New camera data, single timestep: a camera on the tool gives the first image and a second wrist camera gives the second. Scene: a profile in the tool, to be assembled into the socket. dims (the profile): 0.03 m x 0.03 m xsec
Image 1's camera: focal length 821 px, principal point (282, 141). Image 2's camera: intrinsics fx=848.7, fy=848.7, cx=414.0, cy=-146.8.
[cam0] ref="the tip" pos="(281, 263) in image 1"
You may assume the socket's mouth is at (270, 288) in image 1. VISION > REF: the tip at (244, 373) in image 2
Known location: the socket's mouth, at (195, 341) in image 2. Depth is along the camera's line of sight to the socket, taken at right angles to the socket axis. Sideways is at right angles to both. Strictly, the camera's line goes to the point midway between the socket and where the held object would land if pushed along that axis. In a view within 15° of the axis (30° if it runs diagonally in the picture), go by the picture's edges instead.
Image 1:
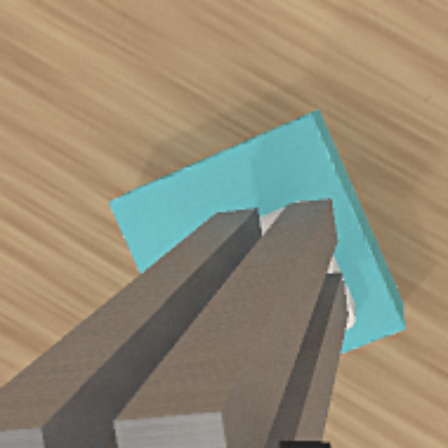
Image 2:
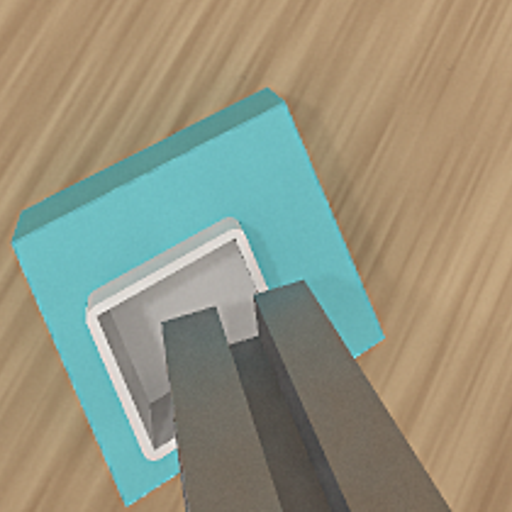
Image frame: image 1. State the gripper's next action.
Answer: Turn the profile 15.1 degrees counterclockwise, as seen from its back end. Shift the profile 10.0 mm farther from the camera. Then guide it straight in.
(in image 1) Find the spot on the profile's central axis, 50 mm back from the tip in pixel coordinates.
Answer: (244, 326)
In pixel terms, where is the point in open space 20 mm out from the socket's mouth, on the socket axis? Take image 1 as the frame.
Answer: (259, 310)
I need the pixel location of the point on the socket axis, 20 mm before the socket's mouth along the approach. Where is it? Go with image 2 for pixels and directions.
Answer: (205, 384)
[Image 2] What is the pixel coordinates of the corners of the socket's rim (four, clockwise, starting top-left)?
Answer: (96, 316), (235, 237), (289, 364), (154, 450)
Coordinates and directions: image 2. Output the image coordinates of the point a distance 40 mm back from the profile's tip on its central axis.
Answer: (280, 480)
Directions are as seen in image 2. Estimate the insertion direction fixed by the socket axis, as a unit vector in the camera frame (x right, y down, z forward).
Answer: [-0.34, 0.11, 0.93]
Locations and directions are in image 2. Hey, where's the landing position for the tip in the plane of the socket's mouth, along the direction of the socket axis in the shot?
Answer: (238, 354)
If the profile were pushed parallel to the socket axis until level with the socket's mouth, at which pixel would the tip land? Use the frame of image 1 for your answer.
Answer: (286, 255)
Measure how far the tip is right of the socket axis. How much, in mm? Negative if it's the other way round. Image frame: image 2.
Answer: +7.5
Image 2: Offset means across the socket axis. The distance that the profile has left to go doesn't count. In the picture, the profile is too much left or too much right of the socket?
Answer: Too much right
